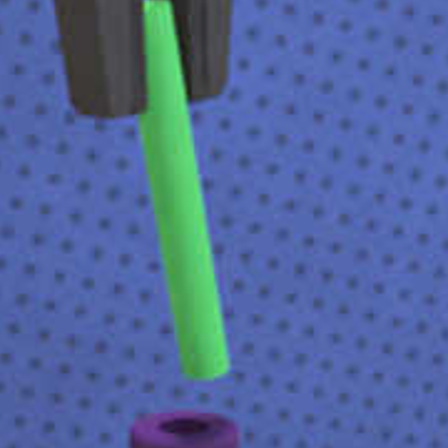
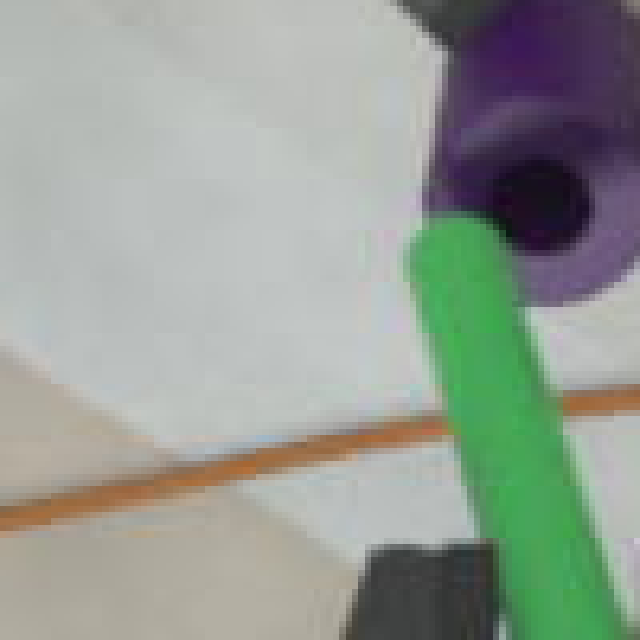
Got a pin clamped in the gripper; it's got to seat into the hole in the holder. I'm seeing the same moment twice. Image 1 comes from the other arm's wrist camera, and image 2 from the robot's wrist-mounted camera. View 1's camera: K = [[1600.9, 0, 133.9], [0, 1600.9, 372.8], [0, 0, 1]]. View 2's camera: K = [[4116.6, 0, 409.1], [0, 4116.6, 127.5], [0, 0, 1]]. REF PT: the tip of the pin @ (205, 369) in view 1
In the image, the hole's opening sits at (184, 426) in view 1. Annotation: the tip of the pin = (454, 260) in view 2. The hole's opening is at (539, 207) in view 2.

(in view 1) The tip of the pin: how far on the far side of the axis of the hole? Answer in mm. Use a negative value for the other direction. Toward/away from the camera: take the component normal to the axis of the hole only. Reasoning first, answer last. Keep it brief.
View 1: tip at (205, 369), hole at (184, 426)
View 2: tip at (454, 260), hole at (539, 207)
Let g be the gap along the axis, d the offset away from view 1's camera, and s the offset to the right in view 1
s ≈ 2.3 mm
In view 1 it looks 6.0 mm out along the axis: 0.95 g + 0.32 d = 6.0
In view 2 it looks -3.8 mm across the axis (right is positive): -0.68 d - 0.73 s = -3.8
Solving: g = 5.3 mm, d = 3.1 mm
So: 3.1
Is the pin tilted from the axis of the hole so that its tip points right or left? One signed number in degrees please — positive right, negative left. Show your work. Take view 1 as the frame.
Tip at (205, 369)
30 mm back along its center line: (159, 94)
If it were straight, that would be at (204, 82)
The difference has a component of 44.9 px left
At about 10.12 px/mm, that's 44.9 / 10.12 = 4.4 mm
Its rear end leans asin(4.4 / 30) = 8° that way, so its tip points right
So: 8
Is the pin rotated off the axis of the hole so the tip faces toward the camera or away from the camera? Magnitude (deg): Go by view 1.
away, 8°
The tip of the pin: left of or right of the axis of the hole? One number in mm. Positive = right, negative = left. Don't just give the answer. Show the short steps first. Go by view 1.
Tip at (205, 369), hole at (184, 426)
Gap along the axis ≈ 5.3 mm
Pushed straight in, it lands at (205, 416)
Its miss has a component of 21.9 px right
Scale that way ≈ 9.49 px/mm
Offset = 21.9 / 9.49 = 2.3 mm
So: 2.3
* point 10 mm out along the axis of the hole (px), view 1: (183, 334)
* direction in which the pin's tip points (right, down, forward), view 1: [0.17, 0.89, 0.41]
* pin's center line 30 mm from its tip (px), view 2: (555, 594)
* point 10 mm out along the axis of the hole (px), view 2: (530, 301)
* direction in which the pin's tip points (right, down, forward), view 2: [-0.13, -0.44, 0.89]
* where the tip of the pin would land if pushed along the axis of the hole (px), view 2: (461, 212)
